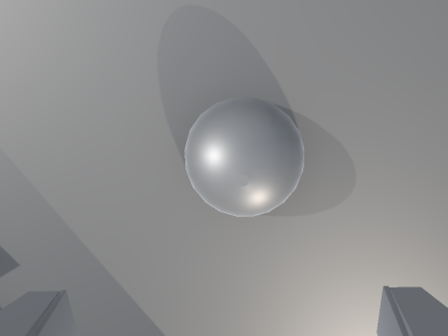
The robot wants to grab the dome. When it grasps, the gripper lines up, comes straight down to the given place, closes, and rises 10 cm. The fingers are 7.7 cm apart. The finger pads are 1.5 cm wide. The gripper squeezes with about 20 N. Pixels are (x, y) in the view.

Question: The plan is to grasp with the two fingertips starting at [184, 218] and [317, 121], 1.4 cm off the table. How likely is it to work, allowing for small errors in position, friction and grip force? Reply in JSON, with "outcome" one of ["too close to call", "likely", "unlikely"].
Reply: {"outcome": "too close to call"}
